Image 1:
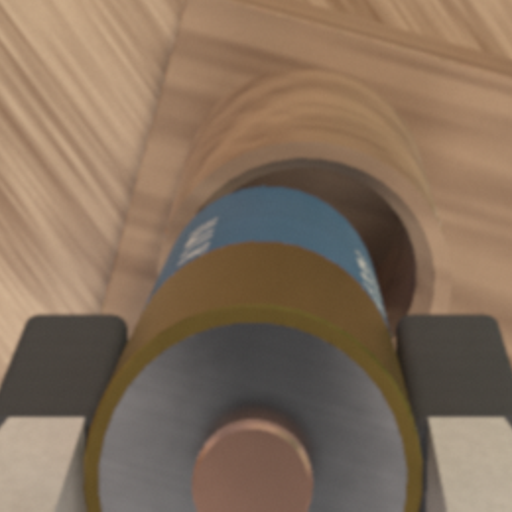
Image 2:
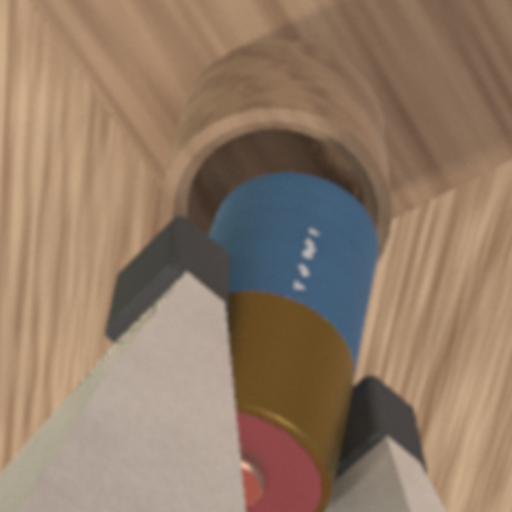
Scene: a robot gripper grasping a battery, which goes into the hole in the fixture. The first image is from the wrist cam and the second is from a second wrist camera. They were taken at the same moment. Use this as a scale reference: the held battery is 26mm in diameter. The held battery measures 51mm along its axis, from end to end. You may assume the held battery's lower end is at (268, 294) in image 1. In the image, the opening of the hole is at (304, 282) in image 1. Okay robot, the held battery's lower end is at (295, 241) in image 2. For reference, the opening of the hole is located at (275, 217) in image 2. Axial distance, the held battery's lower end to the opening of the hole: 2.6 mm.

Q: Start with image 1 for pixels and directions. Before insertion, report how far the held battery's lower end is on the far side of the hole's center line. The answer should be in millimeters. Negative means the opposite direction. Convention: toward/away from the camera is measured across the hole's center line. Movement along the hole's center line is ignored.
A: 0
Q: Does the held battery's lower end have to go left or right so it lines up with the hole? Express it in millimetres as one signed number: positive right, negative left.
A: 4
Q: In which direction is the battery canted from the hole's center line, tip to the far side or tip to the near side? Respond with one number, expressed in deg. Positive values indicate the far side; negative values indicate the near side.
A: 12
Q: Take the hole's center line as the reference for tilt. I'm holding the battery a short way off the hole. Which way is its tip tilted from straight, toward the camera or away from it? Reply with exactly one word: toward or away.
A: away
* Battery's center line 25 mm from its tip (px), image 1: (262, 365)
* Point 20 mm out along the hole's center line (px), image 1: (305, 372)
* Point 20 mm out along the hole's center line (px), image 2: (269, 280)
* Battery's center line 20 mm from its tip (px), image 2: (272, 323)
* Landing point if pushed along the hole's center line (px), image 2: (296, 233)
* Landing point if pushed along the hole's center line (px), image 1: (269, 283)
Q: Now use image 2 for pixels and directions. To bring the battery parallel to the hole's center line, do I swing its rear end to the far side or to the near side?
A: Near side
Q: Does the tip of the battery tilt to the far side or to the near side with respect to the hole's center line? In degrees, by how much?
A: 9° to the near side
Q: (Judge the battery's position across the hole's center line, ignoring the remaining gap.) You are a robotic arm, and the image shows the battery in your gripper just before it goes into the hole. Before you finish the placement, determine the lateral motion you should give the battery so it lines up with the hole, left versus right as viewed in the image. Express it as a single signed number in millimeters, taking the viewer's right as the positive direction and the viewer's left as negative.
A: -3 mm
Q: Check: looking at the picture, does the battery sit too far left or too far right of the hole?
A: Too far right
